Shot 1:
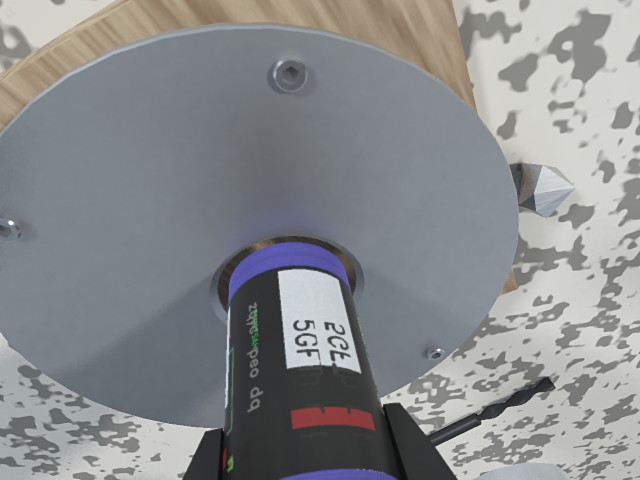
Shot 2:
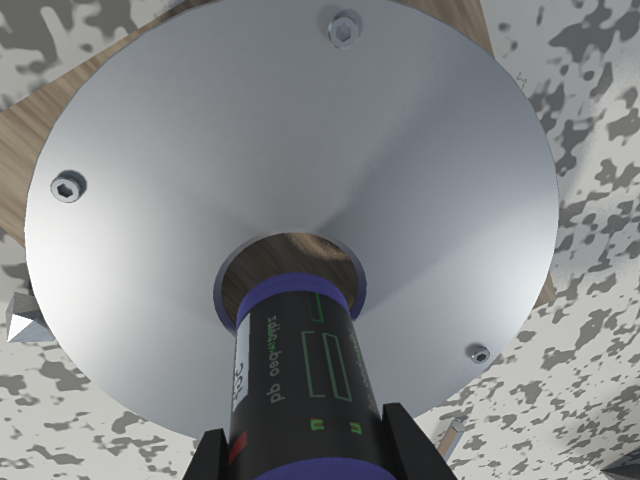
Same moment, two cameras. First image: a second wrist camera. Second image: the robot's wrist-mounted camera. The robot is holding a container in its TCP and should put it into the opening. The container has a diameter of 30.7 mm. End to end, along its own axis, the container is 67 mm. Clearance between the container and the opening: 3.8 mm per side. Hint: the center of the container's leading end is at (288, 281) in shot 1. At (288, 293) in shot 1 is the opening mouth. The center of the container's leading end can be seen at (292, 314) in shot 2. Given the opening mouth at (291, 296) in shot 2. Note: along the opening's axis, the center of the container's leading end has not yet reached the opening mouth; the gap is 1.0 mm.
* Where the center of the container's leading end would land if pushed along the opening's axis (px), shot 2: (292, 312)
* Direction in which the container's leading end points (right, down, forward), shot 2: [-0.13, -0.48, 0.87]
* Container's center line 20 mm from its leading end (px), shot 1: (295, 344)
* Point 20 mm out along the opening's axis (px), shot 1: (296, 355)
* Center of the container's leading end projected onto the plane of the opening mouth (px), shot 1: (288, 279)
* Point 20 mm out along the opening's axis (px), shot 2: (297, 347)
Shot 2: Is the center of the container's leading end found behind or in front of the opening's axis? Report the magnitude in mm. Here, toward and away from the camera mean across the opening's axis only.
5.5 mm behind
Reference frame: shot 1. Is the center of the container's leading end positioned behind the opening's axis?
No
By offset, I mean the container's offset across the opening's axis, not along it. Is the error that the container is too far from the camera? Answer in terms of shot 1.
No
